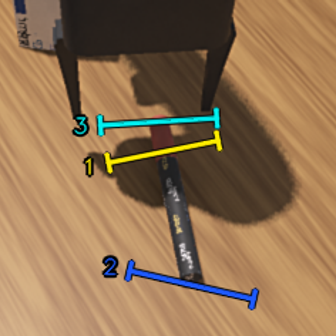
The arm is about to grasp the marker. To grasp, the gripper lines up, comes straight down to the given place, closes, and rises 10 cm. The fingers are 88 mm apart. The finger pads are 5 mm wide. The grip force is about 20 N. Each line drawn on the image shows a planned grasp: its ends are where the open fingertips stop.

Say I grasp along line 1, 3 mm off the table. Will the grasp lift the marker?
Yes
